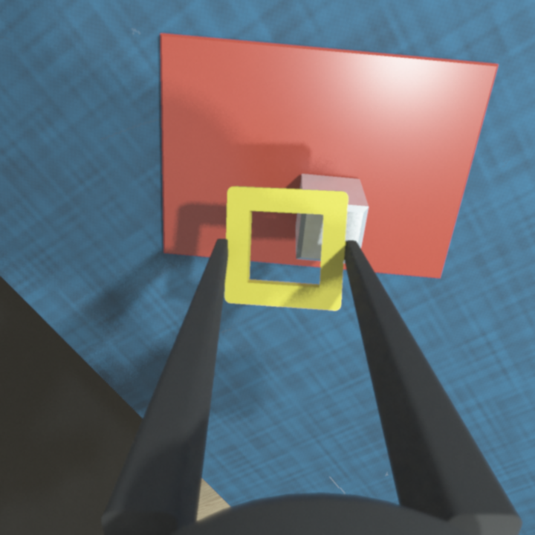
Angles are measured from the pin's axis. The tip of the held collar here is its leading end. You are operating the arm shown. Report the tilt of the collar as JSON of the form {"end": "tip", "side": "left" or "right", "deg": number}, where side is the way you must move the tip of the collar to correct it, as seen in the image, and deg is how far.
{"end": "tip", "side": "left", "deg": 3.2}
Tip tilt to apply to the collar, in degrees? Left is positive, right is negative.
+3.2°
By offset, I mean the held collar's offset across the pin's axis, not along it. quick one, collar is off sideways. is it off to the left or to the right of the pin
to the left
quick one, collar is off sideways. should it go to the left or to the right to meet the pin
to the right
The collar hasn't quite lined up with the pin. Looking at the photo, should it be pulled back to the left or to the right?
It should be pulled back to the right.
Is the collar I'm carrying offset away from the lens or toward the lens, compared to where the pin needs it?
It's offset toward the lens.
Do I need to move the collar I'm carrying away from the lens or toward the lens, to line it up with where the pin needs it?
I need to move it away from the lens.
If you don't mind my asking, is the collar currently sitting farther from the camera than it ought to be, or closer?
closer
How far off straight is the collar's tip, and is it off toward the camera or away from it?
17.9°, away from the camera
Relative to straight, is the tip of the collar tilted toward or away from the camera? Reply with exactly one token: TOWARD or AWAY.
AWAY
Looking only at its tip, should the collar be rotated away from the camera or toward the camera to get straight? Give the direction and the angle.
Toward the camera, 17.9°
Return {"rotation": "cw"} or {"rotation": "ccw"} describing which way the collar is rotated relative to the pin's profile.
{"rotation": "ccw"}
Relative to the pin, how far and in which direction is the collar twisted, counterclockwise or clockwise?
It's twisted 3.8° counterclockwise.
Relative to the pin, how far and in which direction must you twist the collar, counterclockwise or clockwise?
Twist it 3.8° clockwise.
